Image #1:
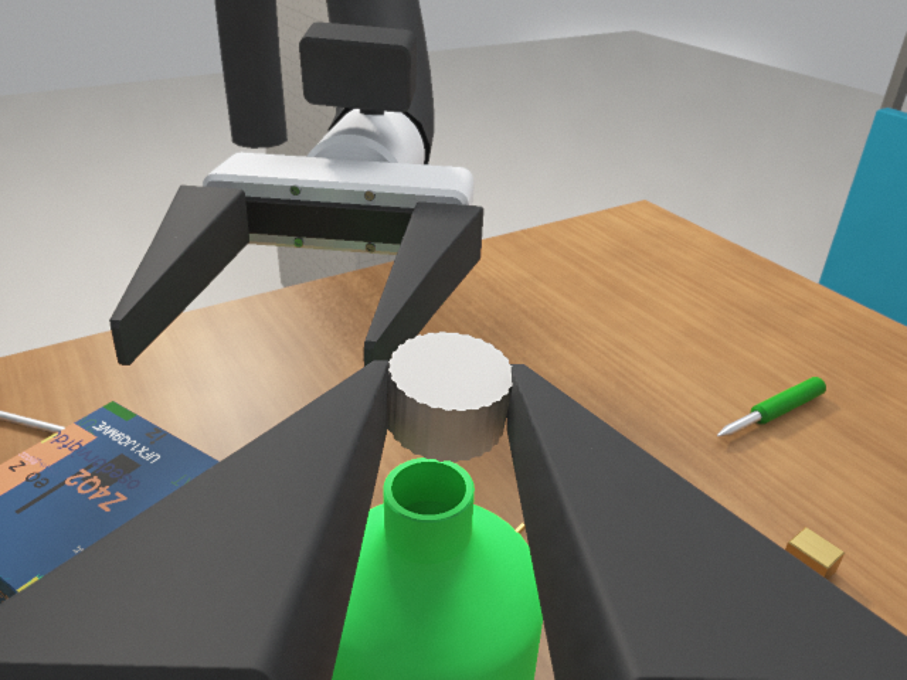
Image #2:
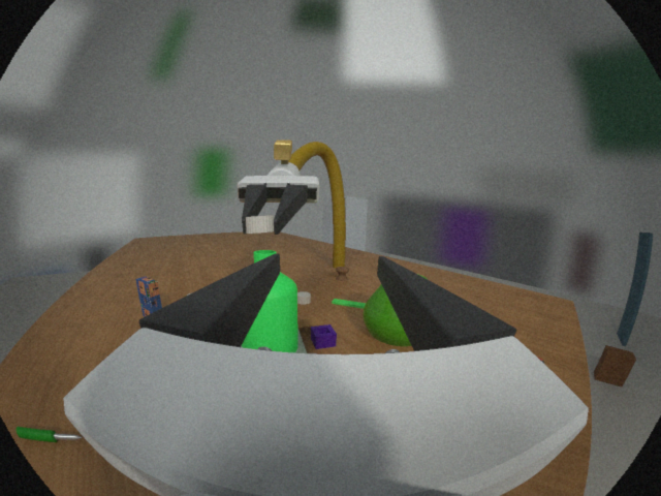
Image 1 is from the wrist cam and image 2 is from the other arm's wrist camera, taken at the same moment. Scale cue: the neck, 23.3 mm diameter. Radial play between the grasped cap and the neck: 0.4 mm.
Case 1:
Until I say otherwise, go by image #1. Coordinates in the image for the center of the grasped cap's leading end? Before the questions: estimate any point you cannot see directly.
(445, 418)
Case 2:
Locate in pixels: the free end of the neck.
(428, 487)
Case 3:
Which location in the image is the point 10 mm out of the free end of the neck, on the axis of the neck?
(429, 457)
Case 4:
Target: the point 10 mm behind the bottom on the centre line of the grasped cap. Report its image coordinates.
(449, 387)
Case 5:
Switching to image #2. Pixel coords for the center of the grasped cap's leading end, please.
(260, 232)
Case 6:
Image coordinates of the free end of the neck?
(264, 251)
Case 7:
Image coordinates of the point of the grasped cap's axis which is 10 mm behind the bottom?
(260, 222)
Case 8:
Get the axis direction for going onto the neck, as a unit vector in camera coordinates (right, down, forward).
[-0.04, 0.99, 0.16]
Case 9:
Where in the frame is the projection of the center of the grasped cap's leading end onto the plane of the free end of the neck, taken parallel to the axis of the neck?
(260, 252)
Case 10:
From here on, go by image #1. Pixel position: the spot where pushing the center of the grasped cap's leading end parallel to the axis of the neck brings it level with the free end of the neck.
(443, 479)
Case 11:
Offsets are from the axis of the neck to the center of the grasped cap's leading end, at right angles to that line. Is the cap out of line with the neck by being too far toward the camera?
No
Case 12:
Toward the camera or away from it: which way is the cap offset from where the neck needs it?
Away
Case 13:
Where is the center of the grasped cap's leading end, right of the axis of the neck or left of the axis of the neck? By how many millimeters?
3.7 mm right
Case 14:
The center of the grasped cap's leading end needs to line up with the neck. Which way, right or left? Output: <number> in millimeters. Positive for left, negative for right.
3.7
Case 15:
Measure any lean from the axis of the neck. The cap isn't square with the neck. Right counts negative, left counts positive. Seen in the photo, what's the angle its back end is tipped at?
-4.3°
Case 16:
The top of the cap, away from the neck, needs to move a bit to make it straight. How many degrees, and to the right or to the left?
4.3° to the left
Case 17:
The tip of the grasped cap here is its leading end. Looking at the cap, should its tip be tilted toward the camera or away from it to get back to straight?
toward
